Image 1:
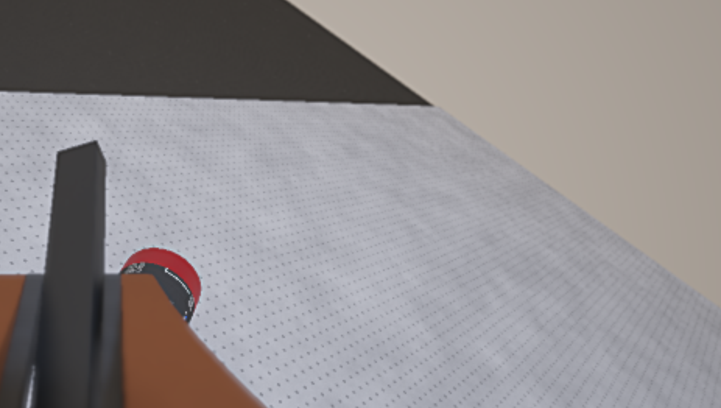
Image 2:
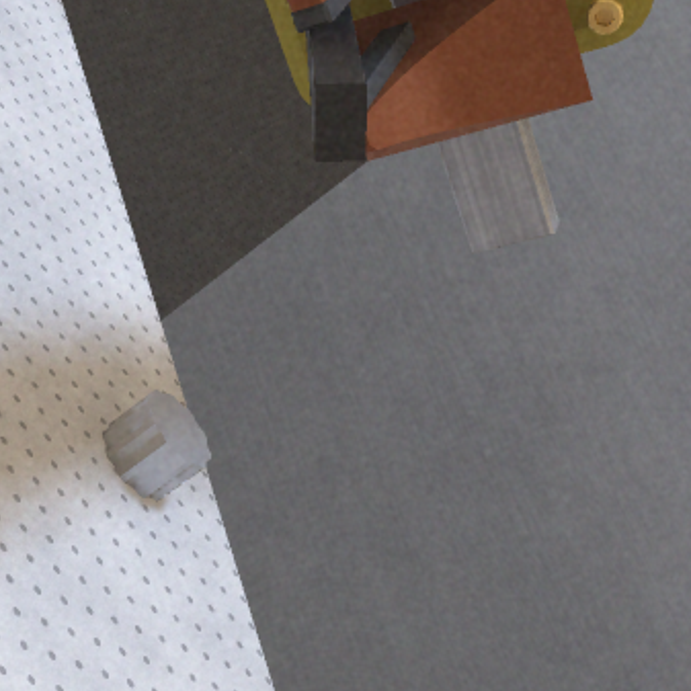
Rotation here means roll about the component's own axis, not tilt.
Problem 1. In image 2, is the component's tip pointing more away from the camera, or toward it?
Toward
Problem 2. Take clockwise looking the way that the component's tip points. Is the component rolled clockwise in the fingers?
No
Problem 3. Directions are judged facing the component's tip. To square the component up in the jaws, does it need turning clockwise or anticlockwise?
Anticlockwise
